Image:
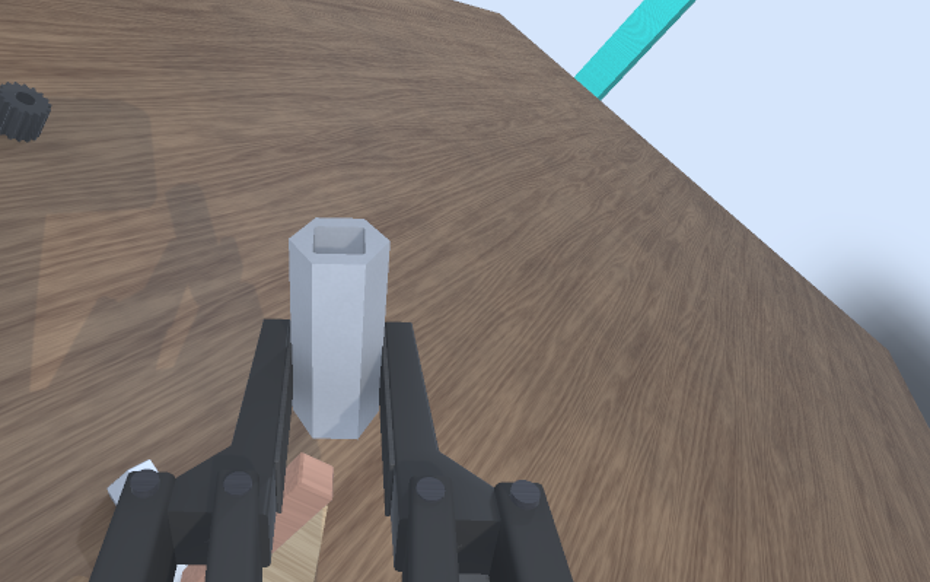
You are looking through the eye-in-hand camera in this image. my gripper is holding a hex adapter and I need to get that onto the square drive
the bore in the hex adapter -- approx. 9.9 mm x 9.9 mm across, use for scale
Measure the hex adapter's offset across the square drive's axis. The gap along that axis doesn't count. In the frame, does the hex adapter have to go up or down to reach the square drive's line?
It has to go down in the frame.
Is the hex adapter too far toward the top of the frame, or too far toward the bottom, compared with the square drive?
Too far toward the top
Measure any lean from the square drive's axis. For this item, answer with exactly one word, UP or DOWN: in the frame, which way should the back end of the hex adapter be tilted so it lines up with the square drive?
DOWN
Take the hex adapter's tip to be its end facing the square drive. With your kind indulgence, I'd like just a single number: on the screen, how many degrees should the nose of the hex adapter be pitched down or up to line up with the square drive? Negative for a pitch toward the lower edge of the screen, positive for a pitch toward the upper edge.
+29°
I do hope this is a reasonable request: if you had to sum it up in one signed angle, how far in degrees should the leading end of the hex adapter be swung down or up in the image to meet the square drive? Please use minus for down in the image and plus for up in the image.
+29°
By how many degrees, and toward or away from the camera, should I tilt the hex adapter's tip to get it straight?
17 degrees, toward the camera.
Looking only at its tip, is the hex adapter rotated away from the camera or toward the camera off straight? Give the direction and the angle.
Away from the camera, 17°
